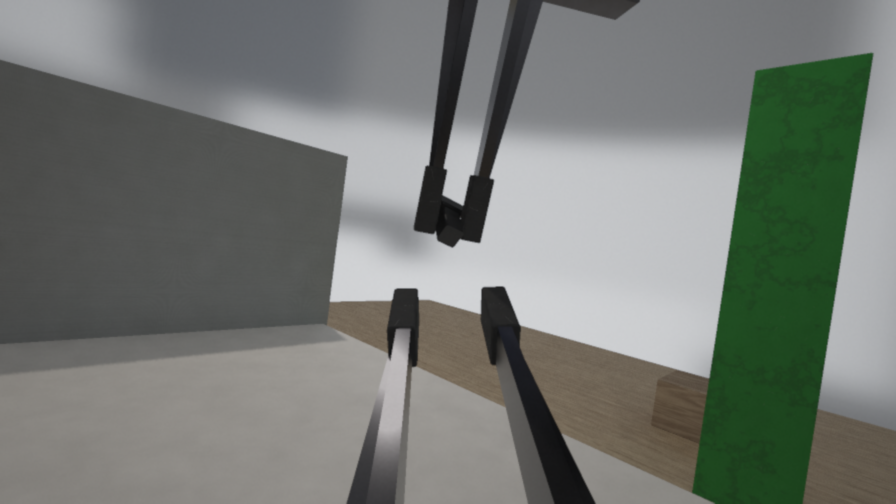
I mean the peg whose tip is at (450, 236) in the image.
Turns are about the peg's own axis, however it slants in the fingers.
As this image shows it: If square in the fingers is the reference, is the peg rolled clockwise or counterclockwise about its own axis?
Clockwise
